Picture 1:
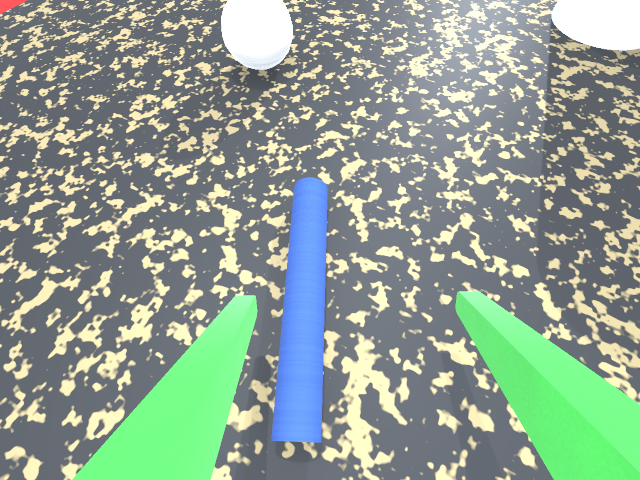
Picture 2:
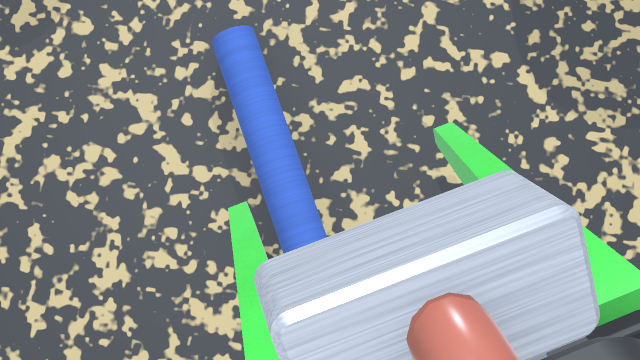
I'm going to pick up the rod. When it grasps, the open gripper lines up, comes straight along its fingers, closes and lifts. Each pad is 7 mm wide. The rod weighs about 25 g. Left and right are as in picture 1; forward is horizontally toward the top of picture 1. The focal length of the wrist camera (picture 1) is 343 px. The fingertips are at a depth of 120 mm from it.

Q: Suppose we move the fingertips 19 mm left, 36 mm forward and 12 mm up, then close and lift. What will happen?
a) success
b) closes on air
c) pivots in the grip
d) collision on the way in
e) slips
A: b

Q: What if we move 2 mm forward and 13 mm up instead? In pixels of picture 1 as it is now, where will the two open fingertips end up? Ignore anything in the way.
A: [250, 282] and [467, 278]

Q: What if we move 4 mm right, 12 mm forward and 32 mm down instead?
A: [280, 303] and [436, 301]

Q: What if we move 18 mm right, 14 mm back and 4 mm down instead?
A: [307, 345] and [514, 341]

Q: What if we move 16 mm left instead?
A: [212, 303] and [410, 299]

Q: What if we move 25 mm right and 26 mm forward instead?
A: [327, 239] and [508, 235]
